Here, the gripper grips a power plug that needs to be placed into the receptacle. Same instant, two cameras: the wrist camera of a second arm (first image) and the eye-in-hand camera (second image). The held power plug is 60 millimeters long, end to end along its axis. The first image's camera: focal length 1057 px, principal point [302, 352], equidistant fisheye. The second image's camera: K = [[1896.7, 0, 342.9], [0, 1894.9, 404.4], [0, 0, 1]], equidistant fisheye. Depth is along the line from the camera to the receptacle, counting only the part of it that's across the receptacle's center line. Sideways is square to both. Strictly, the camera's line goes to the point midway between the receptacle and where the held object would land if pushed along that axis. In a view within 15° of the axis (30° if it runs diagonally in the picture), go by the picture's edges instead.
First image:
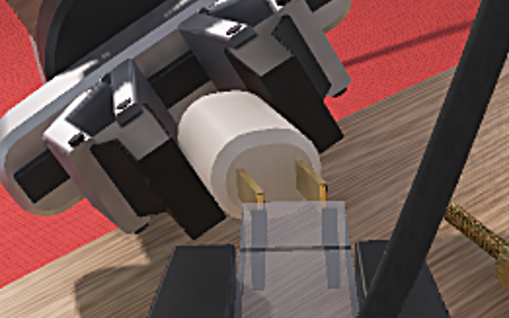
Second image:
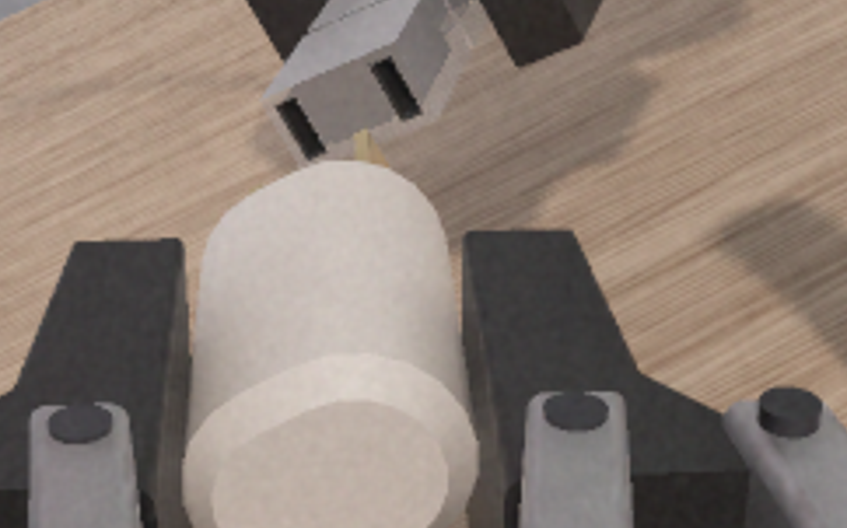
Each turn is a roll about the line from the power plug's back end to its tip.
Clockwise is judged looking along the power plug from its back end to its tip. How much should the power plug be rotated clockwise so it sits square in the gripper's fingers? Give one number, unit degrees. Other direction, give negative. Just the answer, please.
+28
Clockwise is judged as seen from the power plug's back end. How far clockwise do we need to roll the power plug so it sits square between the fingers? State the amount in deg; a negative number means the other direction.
+28
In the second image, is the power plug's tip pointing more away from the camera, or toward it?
Away
